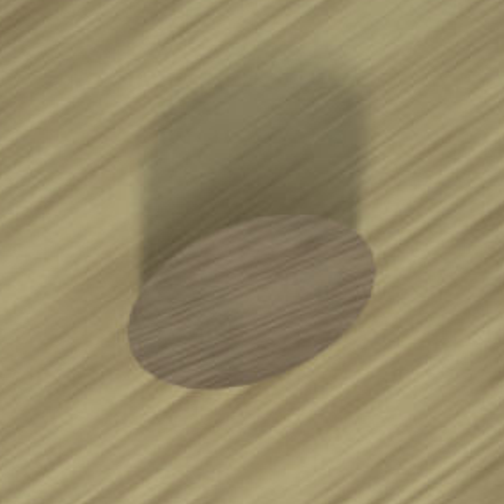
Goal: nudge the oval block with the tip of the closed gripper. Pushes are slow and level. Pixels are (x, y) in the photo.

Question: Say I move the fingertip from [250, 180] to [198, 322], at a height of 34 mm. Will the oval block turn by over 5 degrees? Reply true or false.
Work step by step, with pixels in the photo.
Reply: In the photo, it goes mostly down.
The center of mass is at [248, 296].
The push's line passes left of the center of mass.
Pushing down, left of the center of mass, turns it counterclockwise.
Answer: true
